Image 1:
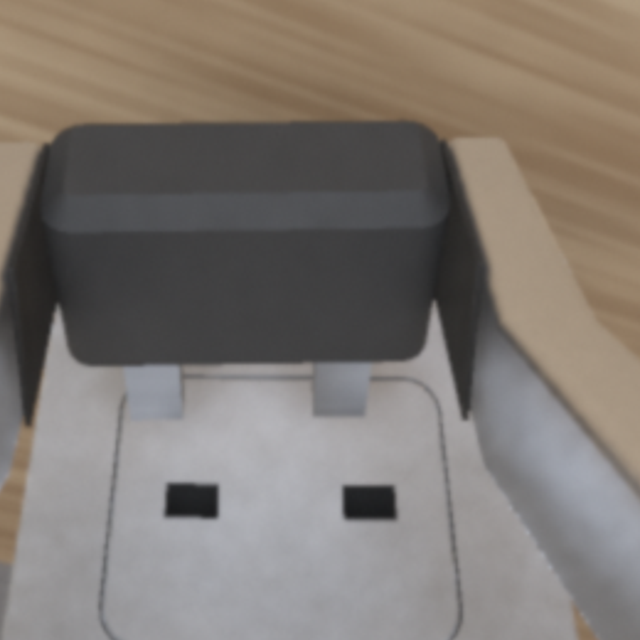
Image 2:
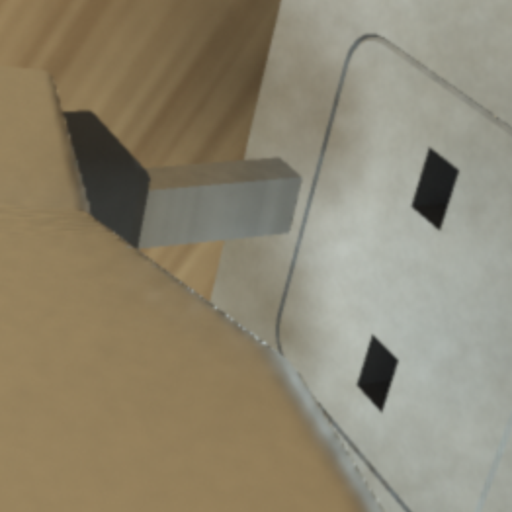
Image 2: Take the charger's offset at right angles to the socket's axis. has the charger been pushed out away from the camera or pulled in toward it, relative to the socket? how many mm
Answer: pushed out away from the camera, 8.0 mm
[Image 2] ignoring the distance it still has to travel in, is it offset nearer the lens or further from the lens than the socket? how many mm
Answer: further from the lens, 8.0 mm
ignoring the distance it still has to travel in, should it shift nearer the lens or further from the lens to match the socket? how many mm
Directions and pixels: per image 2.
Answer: nearer the lens, 8.0 mm
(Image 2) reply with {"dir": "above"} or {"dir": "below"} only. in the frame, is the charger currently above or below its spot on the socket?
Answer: {"dir": "above"}
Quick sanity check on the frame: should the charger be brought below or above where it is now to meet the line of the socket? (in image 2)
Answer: Below
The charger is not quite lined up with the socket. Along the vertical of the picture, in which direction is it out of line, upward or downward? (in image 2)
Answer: Upward
